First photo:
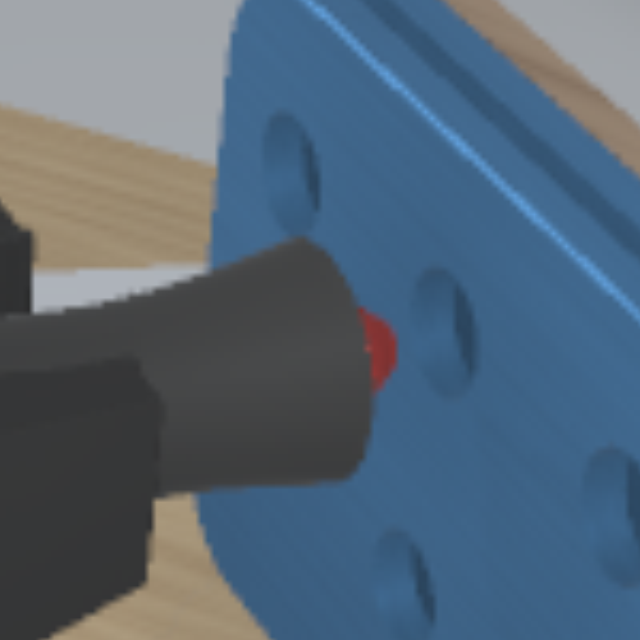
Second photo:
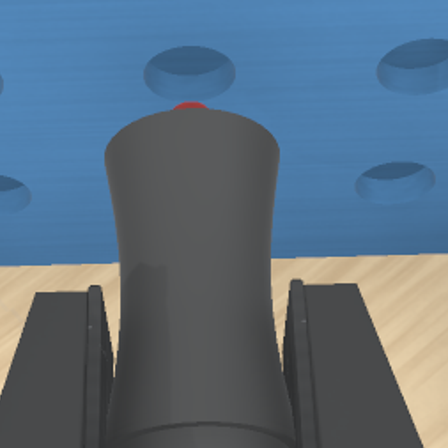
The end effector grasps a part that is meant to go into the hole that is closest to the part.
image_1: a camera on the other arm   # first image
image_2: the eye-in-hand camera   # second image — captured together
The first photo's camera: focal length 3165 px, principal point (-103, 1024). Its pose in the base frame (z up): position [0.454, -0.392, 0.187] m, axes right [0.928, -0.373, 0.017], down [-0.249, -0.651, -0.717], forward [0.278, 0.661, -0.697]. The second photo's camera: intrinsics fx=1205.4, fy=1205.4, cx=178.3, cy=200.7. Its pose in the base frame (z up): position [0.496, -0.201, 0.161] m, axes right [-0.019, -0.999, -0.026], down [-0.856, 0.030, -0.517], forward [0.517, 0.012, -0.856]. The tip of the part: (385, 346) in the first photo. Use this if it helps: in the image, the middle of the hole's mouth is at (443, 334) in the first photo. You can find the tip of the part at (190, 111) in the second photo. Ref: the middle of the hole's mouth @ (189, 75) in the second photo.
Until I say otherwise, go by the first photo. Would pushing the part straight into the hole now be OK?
Yes. It's lined up and straight, so slide it straight in.
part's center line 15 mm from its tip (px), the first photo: (220, 382)
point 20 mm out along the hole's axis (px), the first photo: (224, 381)
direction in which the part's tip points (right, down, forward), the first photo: [0.93, -0.25, 0.28]
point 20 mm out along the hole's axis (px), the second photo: (193, 220)
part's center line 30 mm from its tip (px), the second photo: (197, 349)
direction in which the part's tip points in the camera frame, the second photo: [-0.02, -0.86, 0.52]
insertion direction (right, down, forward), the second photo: [-0.02, -0.86, 0.52]
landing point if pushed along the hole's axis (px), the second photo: (189, 75)
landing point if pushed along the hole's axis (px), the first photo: (443, 334)
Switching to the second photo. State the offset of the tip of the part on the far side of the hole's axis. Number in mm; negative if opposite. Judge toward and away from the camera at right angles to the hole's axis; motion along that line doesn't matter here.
0.0
